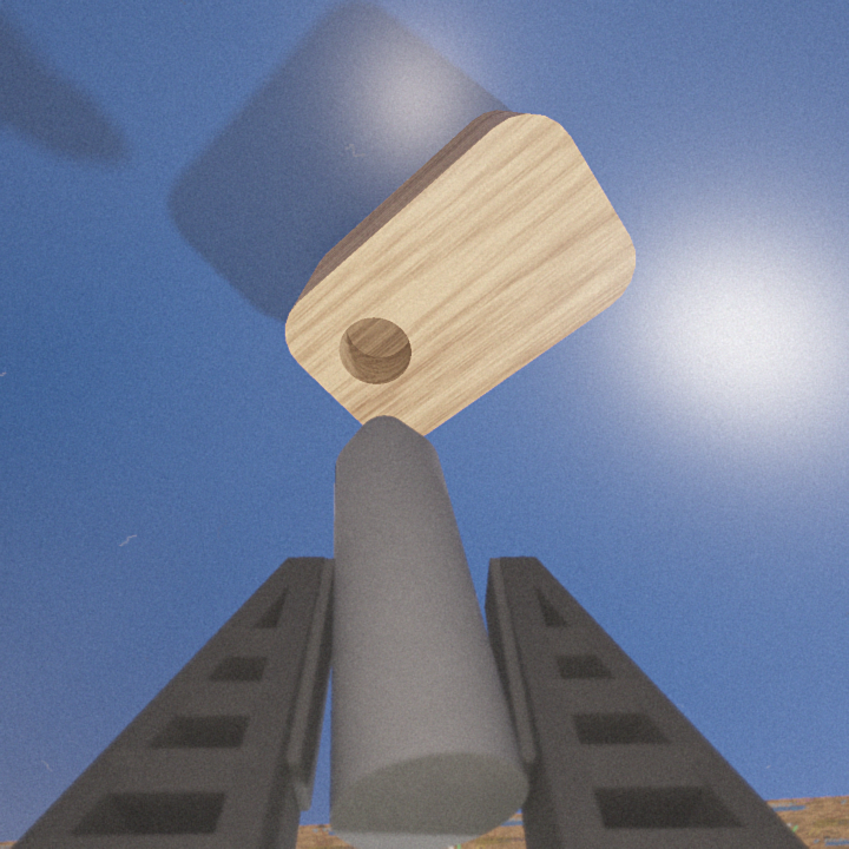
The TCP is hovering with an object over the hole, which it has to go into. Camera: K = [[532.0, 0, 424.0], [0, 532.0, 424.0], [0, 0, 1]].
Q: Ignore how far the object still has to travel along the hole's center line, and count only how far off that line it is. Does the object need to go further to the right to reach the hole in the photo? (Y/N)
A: N

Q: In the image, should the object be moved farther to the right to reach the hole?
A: No

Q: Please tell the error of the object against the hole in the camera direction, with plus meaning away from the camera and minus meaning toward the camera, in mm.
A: -2.0 mm

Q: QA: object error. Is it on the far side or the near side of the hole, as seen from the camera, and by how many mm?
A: Near side, 2.0 mm

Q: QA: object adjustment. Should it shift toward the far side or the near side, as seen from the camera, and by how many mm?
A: Far side, 2.0 mm

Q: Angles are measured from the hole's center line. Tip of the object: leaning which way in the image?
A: Left

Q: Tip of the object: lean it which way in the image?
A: Right

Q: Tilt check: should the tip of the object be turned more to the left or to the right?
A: right
